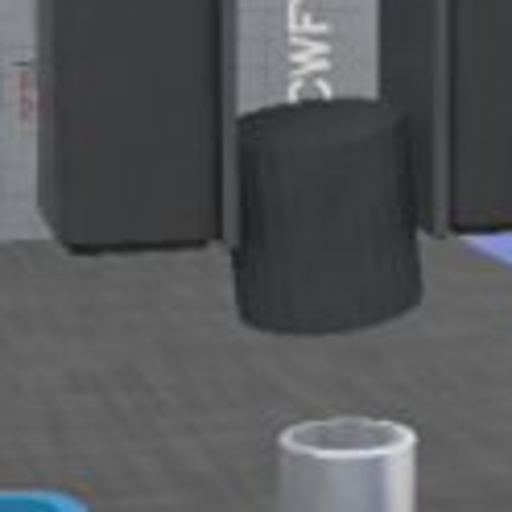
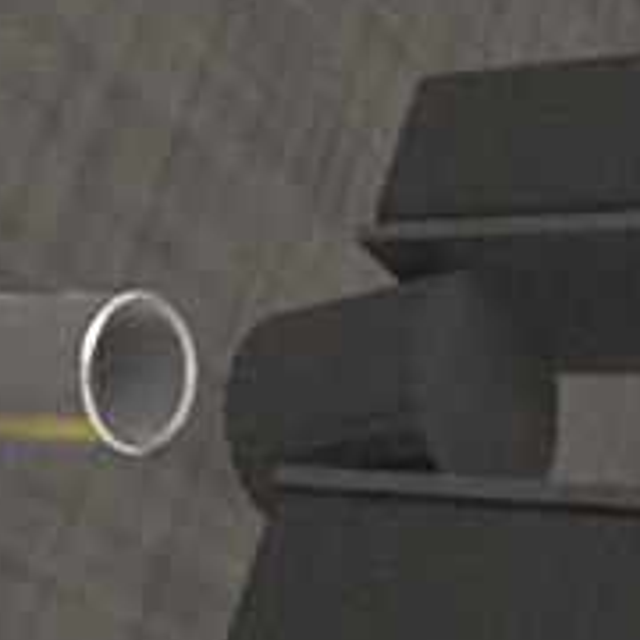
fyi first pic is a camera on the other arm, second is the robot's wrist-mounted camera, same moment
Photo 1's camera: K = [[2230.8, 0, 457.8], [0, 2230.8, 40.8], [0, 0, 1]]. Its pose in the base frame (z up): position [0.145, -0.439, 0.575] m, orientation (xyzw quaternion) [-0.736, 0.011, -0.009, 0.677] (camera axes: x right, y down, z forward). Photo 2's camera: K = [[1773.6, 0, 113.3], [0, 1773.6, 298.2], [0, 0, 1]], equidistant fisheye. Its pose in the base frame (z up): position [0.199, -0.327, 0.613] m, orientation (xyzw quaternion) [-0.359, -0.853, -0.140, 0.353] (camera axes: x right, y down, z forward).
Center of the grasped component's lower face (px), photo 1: (330, 302)
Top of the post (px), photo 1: (347, 435)
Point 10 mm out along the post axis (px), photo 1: (346, 313)
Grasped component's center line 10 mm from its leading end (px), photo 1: (317, 187)
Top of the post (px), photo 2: (142, 372)
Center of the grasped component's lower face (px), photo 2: (303, 425)
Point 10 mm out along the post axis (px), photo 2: (253, 375)
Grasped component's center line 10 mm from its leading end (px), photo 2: (420, 404)
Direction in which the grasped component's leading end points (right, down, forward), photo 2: [-0.67, 0.18, 0.72]
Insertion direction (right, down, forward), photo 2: [-0.70, 0.01, 0.71]
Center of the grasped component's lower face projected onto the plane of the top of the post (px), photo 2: (199, 420)
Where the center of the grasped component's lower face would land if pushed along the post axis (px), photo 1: (331, 415)

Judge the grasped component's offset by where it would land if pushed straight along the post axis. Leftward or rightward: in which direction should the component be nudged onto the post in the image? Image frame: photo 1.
Rightward

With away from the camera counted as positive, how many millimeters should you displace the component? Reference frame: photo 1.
-6.6 mm

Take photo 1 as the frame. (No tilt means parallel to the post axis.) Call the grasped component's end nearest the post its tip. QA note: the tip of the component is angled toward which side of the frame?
Right

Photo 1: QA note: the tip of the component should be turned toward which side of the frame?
Left

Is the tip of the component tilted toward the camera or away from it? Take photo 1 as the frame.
away

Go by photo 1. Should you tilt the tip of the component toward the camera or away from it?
toward
